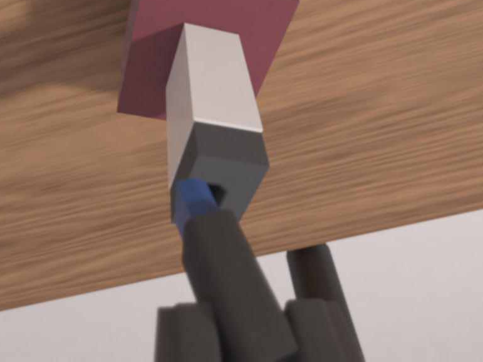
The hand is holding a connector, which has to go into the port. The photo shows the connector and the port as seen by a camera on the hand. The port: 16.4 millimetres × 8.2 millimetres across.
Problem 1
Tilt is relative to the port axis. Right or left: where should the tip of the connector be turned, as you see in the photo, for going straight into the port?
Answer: right

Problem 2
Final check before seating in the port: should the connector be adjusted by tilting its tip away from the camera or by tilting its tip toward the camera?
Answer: It should be adjusted by tilting its tip 3° away from the camera.

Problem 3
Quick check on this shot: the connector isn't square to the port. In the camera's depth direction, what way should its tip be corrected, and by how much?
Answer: Away from the camera, 3°

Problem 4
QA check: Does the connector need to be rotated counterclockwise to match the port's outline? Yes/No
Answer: No

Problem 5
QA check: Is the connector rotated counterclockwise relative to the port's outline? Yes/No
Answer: Yes

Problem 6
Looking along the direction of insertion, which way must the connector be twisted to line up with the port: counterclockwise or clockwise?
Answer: clockwise

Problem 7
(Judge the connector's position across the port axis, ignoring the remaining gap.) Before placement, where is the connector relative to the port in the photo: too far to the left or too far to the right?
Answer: It's too far to the left.

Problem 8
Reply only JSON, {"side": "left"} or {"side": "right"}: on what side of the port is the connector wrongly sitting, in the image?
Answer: {"side": "left"}

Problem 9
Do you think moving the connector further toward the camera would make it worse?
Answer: Yes

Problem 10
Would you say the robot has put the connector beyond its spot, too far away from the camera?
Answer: No
